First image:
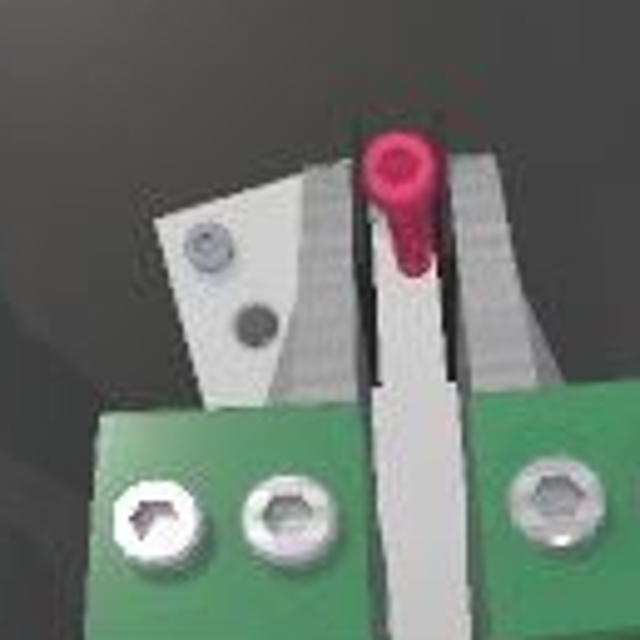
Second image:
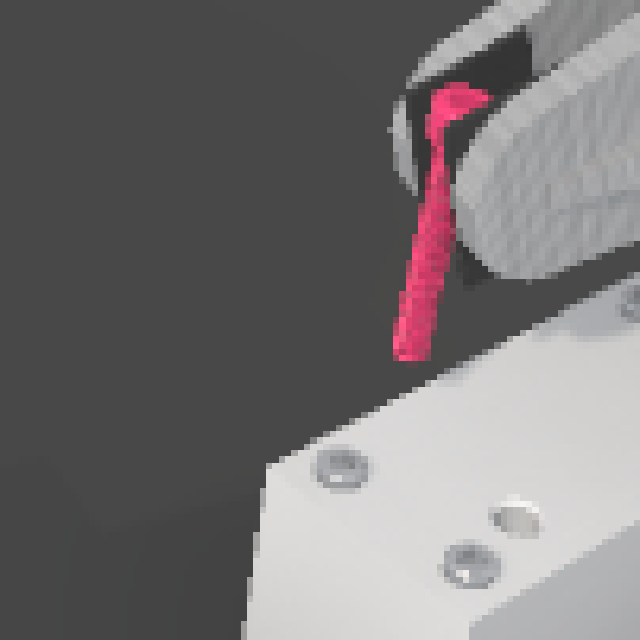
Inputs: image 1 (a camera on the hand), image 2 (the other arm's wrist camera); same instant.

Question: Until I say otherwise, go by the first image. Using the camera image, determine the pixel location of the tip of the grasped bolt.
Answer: (414, 260)

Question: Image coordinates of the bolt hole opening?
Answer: (256, 326)

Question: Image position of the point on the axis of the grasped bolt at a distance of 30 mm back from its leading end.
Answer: (398, 170)

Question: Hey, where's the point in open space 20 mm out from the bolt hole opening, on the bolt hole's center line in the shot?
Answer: (227, 286)

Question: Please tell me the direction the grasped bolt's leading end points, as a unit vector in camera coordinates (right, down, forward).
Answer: [0.05, 0.34, 0.94]

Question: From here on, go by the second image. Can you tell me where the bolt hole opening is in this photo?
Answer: (517, 517)

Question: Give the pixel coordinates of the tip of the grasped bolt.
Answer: (409, 352)

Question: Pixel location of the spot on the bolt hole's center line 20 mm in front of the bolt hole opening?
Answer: (555, 366)

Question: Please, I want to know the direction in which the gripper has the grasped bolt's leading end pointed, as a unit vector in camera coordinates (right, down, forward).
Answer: [-0.12, 0.66, 0.74]

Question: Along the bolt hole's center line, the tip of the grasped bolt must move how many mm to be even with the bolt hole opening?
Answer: 9.8 mm

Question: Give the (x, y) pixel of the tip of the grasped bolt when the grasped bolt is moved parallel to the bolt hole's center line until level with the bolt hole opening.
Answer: (395, 424)

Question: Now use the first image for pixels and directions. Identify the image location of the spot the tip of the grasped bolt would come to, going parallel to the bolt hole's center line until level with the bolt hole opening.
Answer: (415, 281)

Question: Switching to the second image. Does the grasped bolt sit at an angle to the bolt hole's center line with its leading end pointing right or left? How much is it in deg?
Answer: Left, 1°

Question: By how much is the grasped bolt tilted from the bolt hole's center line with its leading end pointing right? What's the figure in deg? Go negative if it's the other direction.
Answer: -1

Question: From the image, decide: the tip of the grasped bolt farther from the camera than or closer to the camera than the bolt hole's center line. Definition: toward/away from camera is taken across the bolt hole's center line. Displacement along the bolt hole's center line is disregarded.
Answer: Farther

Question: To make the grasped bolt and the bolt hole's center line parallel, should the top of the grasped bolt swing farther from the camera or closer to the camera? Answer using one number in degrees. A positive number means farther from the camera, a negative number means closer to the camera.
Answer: 1

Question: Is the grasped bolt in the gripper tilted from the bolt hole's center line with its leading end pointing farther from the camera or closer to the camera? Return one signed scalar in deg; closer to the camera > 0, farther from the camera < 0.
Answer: -1
